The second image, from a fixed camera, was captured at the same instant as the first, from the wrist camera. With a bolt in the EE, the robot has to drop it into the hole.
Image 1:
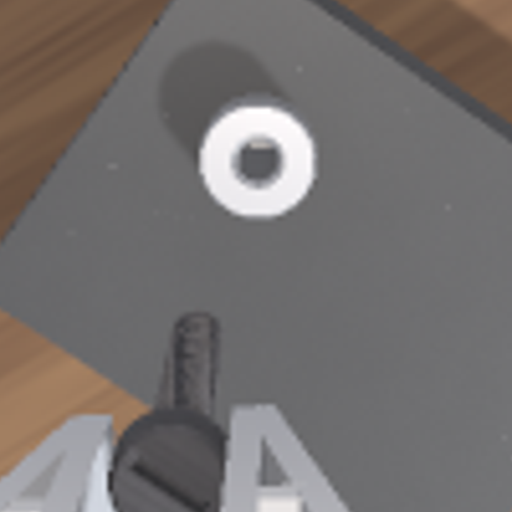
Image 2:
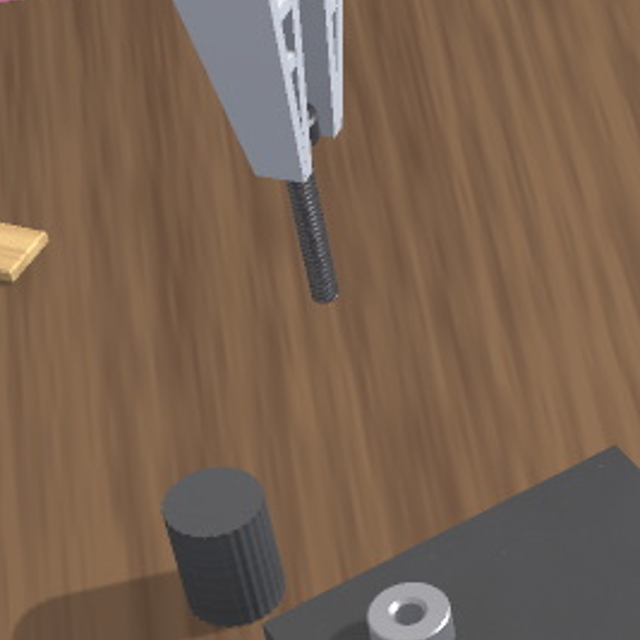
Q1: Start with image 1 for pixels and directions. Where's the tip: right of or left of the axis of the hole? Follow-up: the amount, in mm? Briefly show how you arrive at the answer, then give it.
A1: Tip at [197, 334], hole at [257, 161]
Gap along the axis ≈ 84.3 mm
Pushed straight in, it lands at [225, 155]
Its miss has a component of 32.4 px left
Scale that way ≈ 7.12 px/mm
Offset = 32.4 / 7.12 = 4.6 mm
Final answer: Left, 4.6 mm
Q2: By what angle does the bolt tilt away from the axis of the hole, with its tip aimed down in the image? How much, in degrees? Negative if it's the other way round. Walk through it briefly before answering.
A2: Tip at [197, 334]
30 mm back along its center line: [177, 447]
If it were straight, that would be at [180, 447]
The difference has a component of 0.1 px down in the image
At about 12.05 px/mm, that's 0.1 / 12.05 = 0.0 mm
Its back end leans asin(0.0 / 30) = 0° that way
Final answer: 0
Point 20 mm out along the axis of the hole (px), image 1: [255, 193]
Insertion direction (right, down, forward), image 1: [-0.04, -0.15, 0.99]
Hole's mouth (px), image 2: [408, 611]
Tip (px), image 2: [325, 295]
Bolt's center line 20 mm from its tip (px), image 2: [305, 203]
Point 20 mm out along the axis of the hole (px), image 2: [394, 539]
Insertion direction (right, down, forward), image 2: [0.03, 0.68, 0.73]
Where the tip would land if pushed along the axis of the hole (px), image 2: [394, 626]
